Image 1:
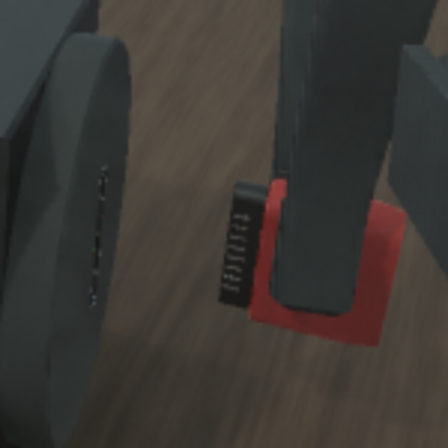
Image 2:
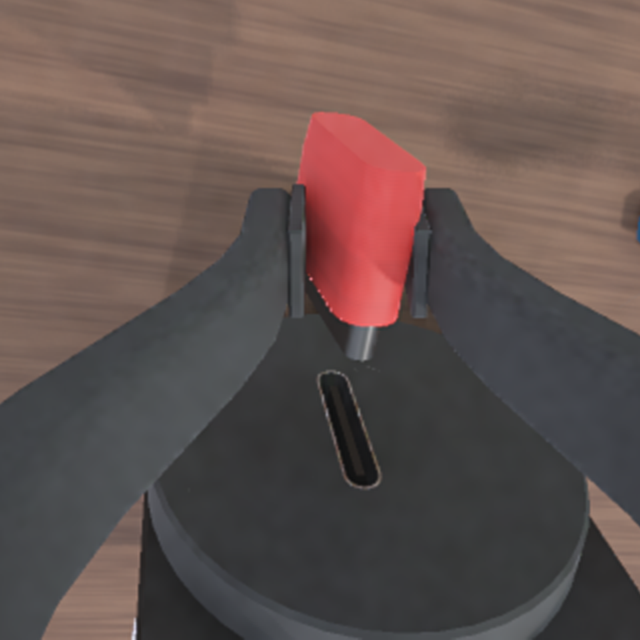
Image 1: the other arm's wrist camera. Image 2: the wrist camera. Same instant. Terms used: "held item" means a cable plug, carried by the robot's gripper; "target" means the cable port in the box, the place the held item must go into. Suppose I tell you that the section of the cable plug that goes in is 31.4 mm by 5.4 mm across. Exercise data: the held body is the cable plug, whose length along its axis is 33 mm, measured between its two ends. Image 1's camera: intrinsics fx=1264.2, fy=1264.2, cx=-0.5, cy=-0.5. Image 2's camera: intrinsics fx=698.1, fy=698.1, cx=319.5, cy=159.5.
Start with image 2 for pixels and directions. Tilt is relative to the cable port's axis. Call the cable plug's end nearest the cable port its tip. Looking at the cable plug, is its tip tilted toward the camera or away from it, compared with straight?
toward
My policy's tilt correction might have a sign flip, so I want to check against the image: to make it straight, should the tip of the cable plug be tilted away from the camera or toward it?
The tip should be tilted away from the camera.
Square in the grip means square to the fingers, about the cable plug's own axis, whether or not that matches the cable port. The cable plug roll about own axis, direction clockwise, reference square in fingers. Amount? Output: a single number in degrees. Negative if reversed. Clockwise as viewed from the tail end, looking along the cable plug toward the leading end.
-20
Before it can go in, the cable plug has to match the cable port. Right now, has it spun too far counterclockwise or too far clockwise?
counterclockwise
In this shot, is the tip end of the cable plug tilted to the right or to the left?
It's tilted to the left.
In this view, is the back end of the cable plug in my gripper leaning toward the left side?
No
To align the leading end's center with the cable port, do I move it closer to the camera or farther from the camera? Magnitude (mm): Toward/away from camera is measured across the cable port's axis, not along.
2 mm farther
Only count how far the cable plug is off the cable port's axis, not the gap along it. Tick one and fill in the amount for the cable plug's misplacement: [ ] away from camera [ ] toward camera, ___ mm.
Toward camera, 2 mm
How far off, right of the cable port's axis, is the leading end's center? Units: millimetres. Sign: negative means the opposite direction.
-6
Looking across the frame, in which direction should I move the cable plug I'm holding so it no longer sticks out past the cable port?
To the right.
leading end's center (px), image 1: x=227, y=242
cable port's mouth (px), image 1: x=98, y=238
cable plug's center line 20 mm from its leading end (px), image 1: x=324, y=264
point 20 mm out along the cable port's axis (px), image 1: x=193, y=255
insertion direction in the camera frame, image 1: [-0.97, -0.13, 0.23]
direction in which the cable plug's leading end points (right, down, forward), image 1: [-0.94, -0.18, 0.28]
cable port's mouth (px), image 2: x=346, y=423
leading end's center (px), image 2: x=330, y=311
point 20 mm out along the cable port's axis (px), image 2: x=358, y=337
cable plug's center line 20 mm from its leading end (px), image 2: x=350, y=210
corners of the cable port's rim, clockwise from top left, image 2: x=316, y=373, x=344, y=372, x=382, y=484, x=348, y=486
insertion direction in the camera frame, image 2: [-0.10, 0.94, 0.34]
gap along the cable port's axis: 26 mm
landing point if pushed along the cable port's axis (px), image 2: x=315, y=426
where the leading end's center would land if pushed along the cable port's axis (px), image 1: x=103, y=221
